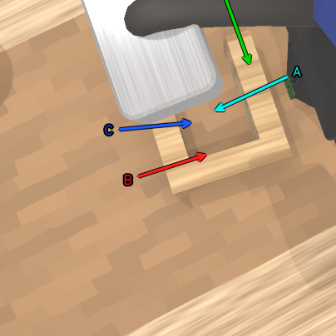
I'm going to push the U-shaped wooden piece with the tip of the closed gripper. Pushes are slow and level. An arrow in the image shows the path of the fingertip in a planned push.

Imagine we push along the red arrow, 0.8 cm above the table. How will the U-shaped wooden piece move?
It slides, and turns counterclockwise by about 10° (seen from above).

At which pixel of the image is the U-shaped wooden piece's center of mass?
(214, 123)

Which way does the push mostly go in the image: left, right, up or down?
right

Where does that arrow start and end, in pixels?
From (139, 176) to (204, 155)
